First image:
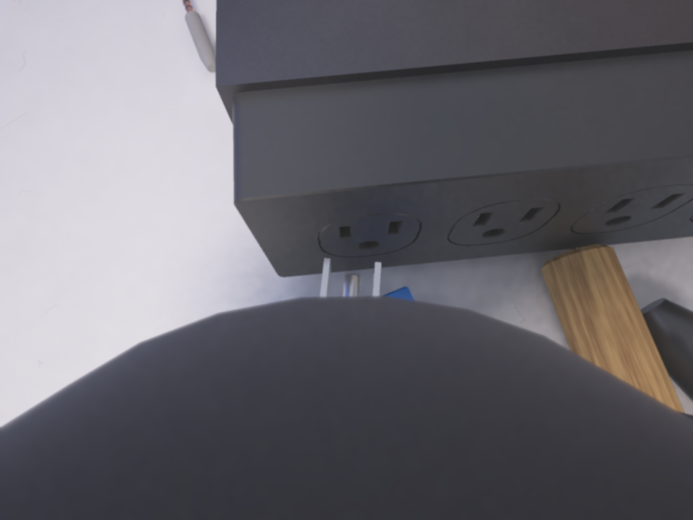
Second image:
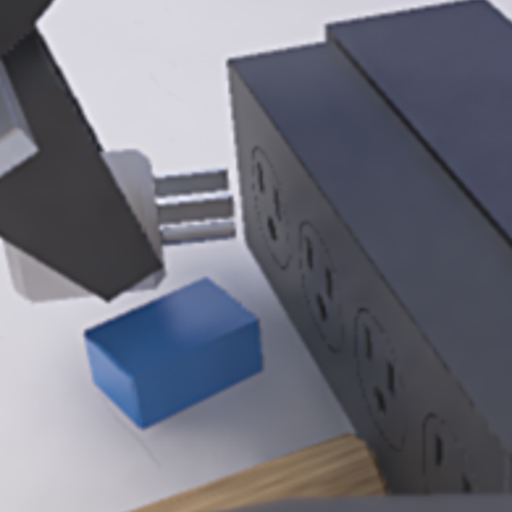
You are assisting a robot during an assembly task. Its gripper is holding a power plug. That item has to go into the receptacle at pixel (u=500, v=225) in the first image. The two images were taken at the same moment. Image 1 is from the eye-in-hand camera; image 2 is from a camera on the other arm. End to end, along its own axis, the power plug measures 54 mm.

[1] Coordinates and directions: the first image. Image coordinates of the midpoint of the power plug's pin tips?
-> (352, 269)
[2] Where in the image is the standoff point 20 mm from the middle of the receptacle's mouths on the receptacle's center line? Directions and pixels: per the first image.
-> (517, 296)
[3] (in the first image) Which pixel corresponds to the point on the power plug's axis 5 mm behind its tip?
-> (351, 287)
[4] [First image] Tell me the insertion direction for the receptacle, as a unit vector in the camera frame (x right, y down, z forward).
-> [-0.10, -0.94, 0.32]
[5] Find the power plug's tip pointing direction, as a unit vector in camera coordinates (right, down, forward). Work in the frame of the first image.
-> [0.09, -0.94, 0.33]
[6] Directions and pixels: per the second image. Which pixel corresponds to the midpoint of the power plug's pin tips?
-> (233, 209)
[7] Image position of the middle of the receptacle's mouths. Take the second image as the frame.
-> (320, 286)
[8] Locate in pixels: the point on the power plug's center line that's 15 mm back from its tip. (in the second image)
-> (172, 216)
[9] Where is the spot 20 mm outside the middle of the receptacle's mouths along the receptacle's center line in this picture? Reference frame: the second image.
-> (235, 307)
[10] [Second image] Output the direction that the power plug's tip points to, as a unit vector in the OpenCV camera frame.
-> [0.97, -0.13, 0.18]
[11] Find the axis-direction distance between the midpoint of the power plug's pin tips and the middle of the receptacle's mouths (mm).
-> 8.0 mm
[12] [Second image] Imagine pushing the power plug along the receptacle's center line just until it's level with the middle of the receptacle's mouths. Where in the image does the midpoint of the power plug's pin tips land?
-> (264, 202)
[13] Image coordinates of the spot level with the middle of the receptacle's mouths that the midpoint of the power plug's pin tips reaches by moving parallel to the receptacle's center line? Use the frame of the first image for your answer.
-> (349, 241)
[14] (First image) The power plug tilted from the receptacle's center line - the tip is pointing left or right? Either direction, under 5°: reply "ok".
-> right
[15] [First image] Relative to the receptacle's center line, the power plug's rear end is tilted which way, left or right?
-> left
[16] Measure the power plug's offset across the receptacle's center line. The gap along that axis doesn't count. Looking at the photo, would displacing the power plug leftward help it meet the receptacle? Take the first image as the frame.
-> No
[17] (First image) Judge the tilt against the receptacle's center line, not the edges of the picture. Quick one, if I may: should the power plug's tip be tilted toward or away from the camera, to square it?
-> Toward
